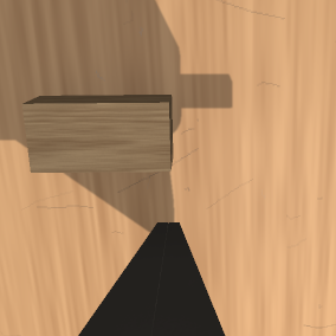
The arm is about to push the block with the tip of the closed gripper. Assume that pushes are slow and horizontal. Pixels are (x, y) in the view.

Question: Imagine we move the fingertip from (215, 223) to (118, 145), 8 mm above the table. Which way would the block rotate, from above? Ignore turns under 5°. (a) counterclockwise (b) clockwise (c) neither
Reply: a
